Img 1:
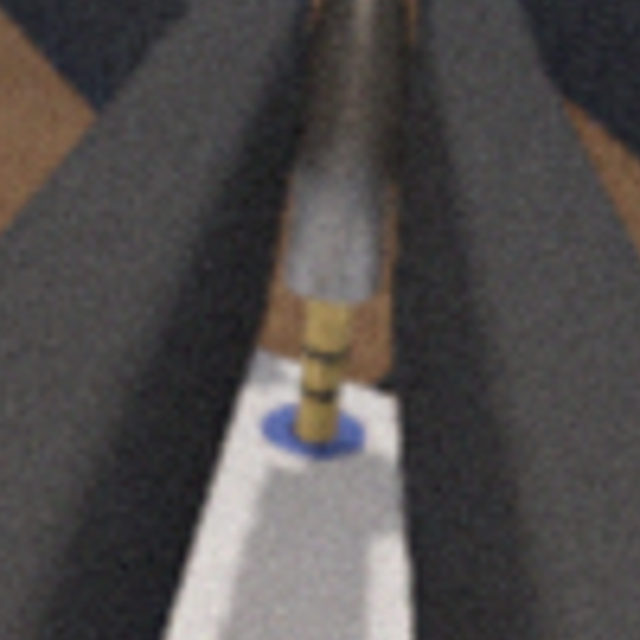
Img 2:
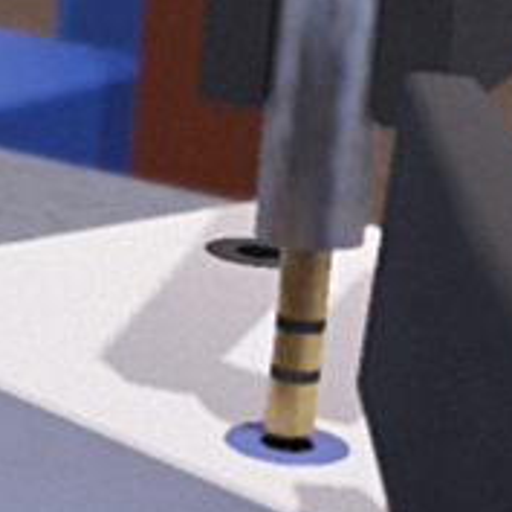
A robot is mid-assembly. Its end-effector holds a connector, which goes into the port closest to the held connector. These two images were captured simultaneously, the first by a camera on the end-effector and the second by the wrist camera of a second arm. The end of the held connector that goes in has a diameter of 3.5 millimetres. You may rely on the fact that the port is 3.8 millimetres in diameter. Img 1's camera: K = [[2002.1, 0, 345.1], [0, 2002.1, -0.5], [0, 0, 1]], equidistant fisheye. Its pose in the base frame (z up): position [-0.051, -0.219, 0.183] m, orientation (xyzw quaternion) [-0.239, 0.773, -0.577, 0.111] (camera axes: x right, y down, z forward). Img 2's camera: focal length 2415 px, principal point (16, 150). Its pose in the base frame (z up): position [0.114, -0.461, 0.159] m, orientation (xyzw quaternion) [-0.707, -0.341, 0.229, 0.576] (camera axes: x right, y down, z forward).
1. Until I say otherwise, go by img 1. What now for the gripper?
Shift the connector 1.1 mm further from the camera. Then guide it straight in.
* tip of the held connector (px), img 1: (315, 436)
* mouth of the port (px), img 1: (313, 430)
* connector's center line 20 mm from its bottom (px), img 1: (341, 208)
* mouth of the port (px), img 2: (287, 443)
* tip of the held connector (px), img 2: (288, 435)
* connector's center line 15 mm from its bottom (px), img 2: (310, 222)
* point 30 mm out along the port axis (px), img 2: (330, 8)
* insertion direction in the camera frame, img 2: [-0.07, 0.97, 0.23]
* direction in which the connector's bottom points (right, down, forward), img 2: [-0.08, 0.97, 0.21]
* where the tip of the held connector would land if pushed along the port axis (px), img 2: (288, 438)
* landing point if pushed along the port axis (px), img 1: (315, 438)
